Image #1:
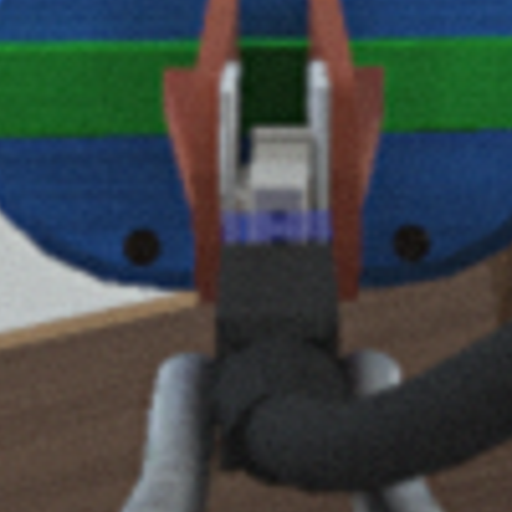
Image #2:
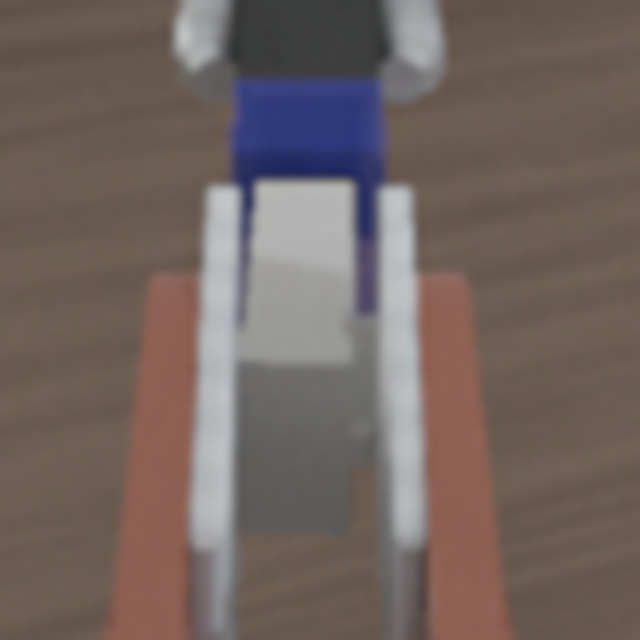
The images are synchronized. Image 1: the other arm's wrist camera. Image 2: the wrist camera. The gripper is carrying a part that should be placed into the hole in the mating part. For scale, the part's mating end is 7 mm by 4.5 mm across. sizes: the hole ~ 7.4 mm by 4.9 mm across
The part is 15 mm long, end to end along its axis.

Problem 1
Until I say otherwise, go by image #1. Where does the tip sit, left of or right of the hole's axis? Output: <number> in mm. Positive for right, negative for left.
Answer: 0.2
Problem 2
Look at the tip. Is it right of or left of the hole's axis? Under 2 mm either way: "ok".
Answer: ok
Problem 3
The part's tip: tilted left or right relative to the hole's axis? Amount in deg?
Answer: Left, 2.3°
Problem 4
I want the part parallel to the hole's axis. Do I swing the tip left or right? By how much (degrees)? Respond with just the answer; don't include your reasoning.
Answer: Right, 2.3°
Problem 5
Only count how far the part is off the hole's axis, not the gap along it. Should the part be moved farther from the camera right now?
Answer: Yes
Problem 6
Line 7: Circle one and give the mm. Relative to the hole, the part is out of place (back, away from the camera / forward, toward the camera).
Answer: Forward, toward the camera, 2.6 mm
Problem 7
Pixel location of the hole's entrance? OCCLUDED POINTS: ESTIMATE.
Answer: (277, 278)
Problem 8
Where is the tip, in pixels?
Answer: (278, 229)
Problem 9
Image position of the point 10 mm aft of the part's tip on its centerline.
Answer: (283, 193)
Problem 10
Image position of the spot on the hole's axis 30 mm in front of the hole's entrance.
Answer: (275, 171)
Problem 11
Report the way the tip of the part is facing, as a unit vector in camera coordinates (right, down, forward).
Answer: [-0.02, 0.20, -0.98]
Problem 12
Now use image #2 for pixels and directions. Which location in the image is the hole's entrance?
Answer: (308, 242)
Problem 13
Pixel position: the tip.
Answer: (305, 243)
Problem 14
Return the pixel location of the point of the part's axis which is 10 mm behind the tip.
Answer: (296, 378)
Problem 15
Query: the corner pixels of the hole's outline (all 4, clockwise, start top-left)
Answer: (259, 176), (357, 176), (357, 307), (260, 307)
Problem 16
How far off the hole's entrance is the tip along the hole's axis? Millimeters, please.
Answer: 3.9 mm
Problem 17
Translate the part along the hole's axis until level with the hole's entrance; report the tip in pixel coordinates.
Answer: (305, 197)
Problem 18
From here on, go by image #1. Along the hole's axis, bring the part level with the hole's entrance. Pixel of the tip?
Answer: (278, 244)
